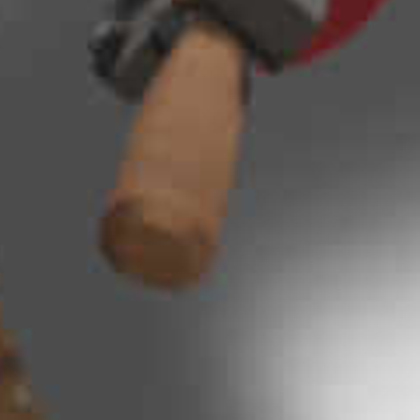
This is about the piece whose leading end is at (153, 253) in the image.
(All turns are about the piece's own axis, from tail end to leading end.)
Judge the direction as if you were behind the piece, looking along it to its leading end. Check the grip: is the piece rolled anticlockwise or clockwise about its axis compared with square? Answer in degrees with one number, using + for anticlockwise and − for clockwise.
-20

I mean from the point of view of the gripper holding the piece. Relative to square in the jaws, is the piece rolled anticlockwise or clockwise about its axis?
Clockwise

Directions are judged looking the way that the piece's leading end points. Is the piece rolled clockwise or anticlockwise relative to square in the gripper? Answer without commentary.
Clockwise

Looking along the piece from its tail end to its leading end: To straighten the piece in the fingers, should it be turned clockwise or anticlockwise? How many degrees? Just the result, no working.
Anticlockwise, 20°
